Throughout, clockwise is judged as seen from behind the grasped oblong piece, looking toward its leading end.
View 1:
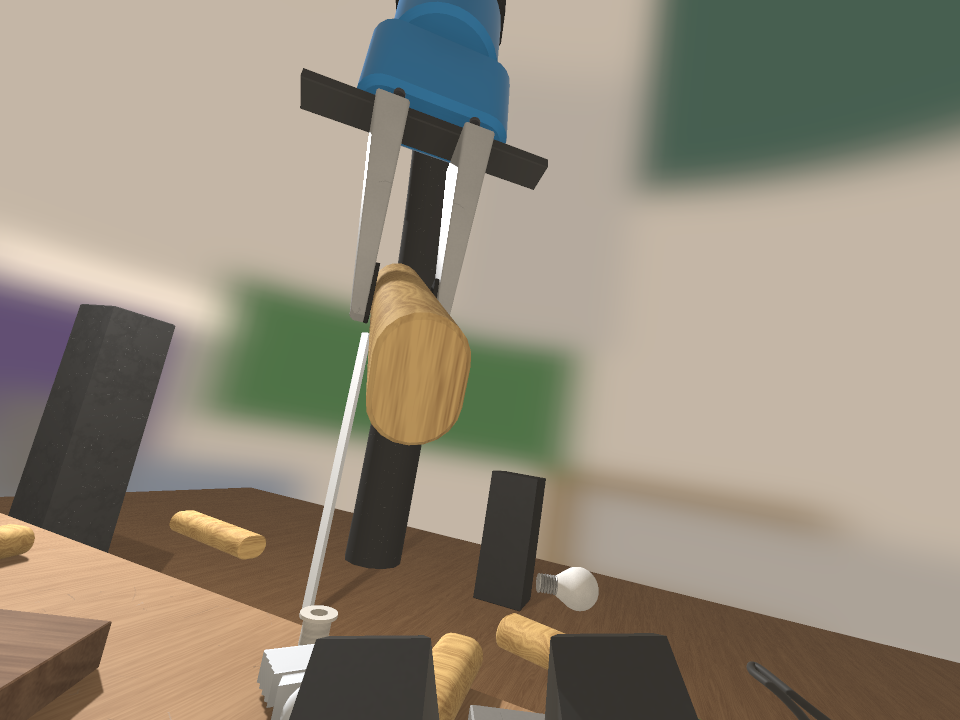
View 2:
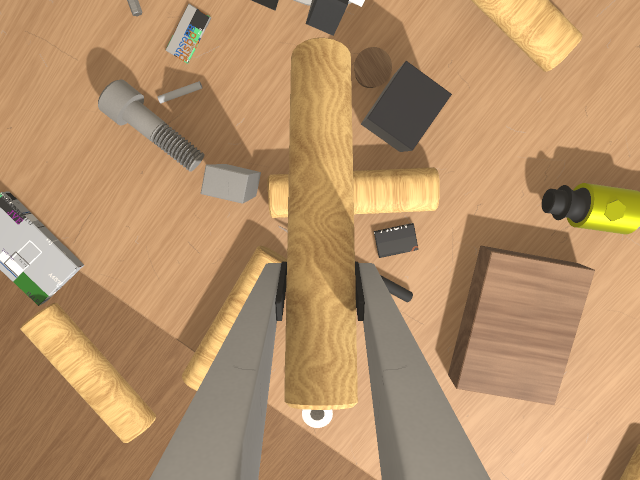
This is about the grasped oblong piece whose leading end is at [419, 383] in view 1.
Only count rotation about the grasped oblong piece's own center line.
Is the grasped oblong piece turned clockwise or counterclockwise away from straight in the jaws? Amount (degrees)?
Clockwise, 5°
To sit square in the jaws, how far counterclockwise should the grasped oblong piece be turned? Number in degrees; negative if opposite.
+5
